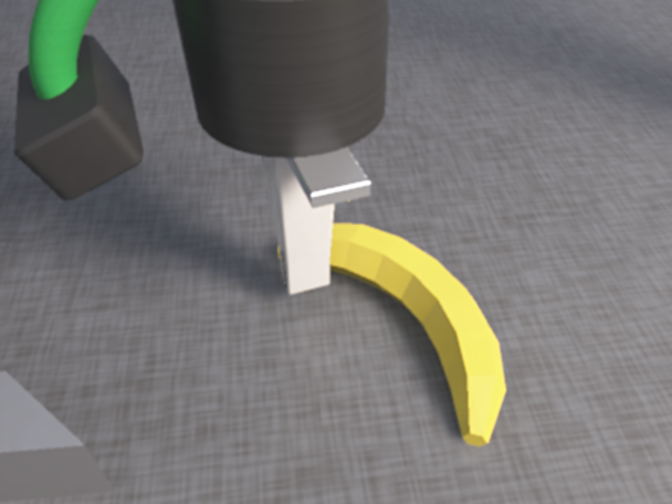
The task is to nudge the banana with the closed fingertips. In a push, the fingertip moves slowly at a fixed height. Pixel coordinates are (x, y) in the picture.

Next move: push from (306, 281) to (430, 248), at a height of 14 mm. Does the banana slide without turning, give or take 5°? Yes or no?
No
